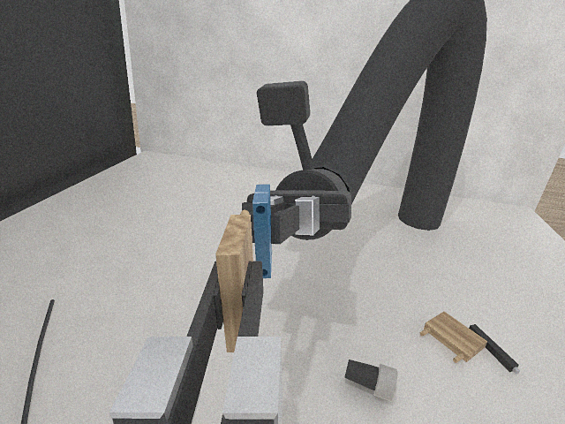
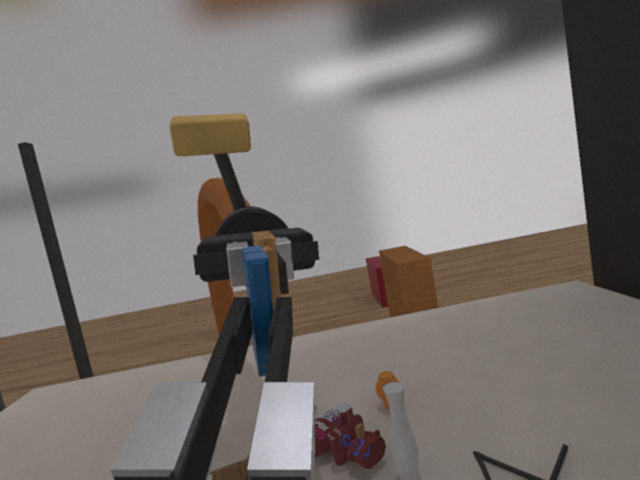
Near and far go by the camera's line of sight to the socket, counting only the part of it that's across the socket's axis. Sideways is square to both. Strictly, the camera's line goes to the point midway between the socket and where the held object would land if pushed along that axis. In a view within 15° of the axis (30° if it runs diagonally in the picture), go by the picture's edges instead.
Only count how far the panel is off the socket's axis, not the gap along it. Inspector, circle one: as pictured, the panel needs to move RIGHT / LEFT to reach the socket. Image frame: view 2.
Left
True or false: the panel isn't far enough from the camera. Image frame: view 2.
False
